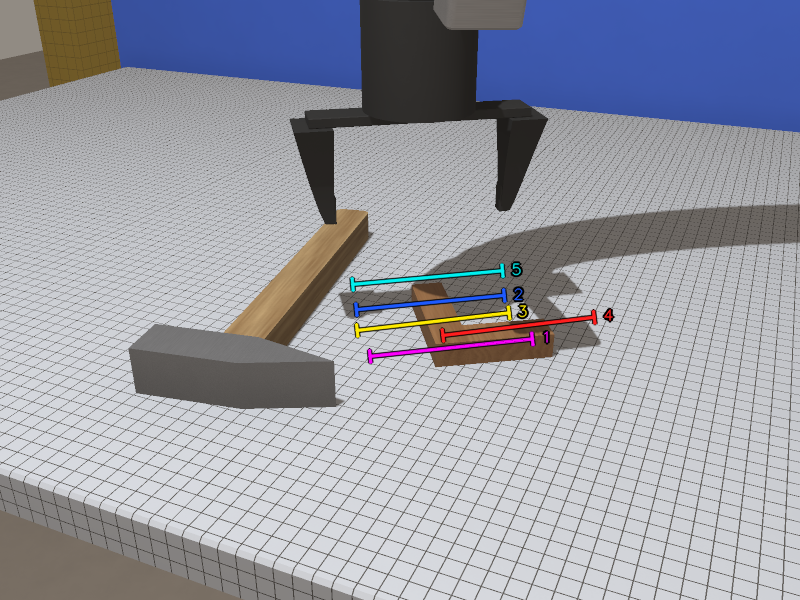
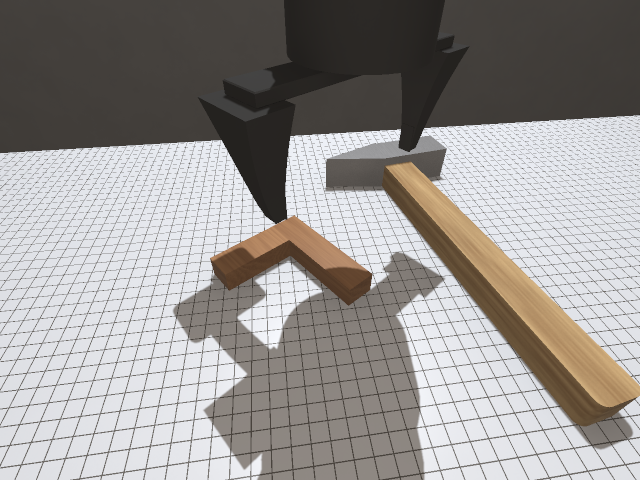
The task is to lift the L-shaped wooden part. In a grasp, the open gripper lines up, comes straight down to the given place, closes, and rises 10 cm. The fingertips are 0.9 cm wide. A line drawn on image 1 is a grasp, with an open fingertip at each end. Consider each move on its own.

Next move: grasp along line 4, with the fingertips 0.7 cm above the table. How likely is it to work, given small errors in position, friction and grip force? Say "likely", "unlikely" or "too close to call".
unlikely

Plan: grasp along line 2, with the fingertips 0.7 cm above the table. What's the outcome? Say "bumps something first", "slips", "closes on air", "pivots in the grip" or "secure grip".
secure grip

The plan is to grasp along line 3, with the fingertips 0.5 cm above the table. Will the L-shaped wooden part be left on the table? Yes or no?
No
